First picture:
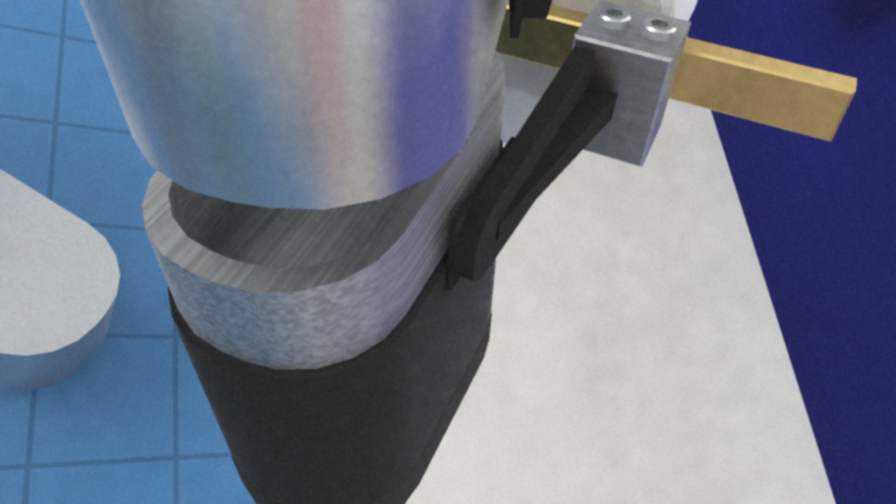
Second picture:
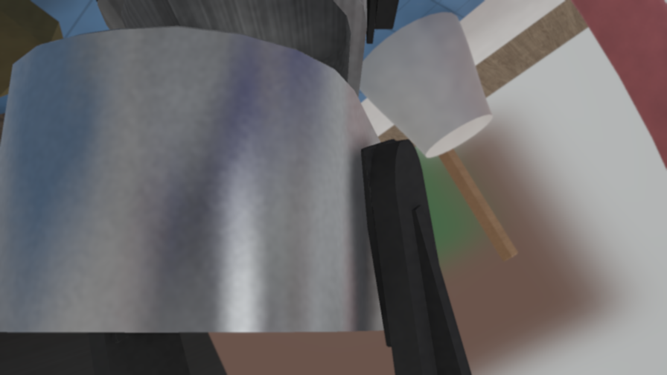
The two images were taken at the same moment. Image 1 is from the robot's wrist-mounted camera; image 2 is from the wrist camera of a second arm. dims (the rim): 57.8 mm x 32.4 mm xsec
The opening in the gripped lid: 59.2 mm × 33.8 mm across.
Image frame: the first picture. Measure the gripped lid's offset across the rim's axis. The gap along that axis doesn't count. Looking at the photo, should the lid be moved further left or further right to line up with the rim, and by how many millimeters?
Further left, 1.7 mm
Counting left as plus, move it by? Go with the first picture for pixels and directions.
1.7 mm
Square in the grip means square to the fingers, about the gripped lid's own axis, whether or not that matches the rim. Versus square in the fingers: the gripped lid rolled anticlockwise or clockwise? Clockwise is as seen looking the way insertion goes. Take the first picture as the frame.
clockwise
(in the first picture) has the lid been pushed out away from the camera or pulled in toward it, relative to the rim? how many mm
pushed out away from the camera, 3.1 mm
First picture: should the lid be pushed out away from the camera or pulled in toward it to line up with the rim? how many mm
pulled in toward the camera, 3.1 mm
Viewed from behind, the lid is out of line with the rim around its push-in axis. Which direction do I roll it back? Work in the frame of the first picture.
Clockwise
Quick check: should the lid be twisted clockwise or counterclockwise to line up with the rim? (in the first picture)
clockwise
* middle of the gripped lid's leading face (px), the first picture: x=344, y=29
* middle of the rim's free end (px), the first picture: x=341, y=124
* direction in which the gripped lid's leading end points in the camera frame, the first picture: [-0.01, 0.67, 0.74]
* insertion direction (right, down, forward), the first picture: [-0.01, 0.67, 0.74]
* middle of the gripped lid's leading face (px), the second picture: x=243, y=144
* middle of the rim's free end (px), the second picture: x=252, y=76
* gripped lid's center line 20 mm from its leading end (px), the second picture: x=237, y=291
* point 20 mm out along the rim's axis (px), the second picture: x=247, y=207
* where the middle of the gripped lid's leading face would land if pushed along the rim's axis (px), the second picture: x=246, y=65
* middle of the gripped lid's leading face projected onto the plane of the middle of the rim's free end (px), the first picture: x=352, y=108
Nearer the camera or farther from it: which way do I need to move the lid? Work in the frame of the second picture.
Farther from it.
